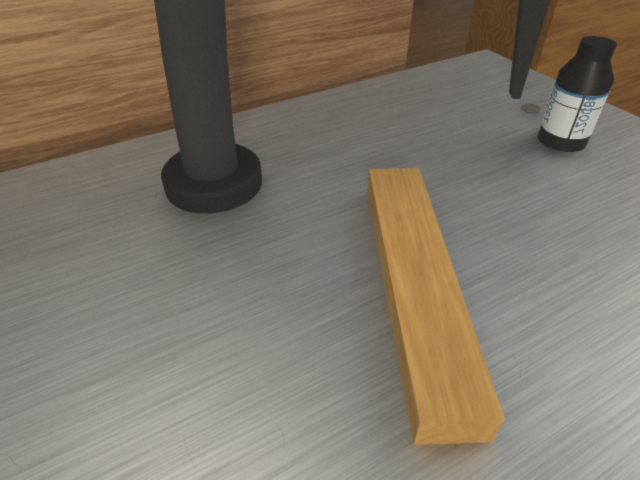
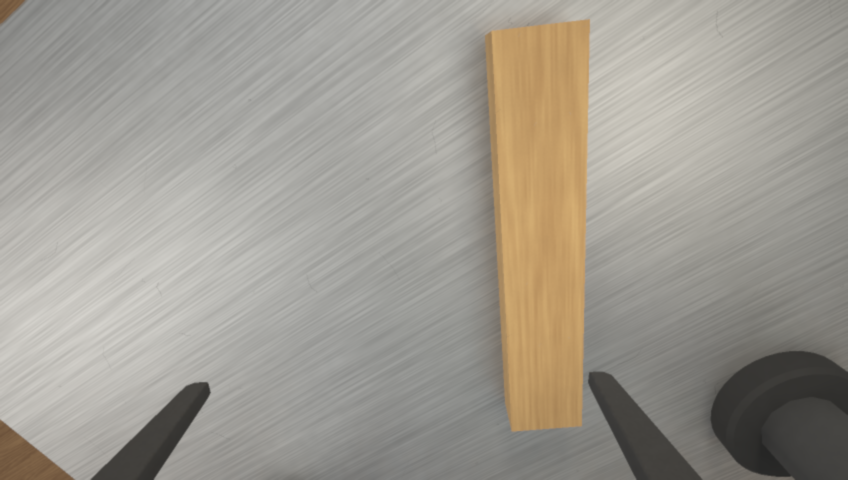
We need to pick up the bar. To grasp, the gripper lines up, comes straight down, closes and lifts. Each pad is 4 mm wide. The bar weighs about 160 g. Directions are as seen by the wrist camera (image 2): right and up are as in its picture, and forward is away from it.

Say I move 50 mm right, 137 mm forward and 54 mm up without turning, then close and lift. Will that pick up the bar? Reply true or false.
true

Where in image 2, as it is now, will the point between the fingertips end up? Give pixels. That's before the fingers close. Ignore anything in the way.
(503, 202)

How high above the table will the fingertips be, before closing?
13 mm

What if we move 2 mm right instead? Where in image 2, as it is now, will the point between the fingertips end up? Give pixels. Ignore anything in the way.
(405, 382)

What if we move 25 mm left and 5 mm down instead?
(293, 404)
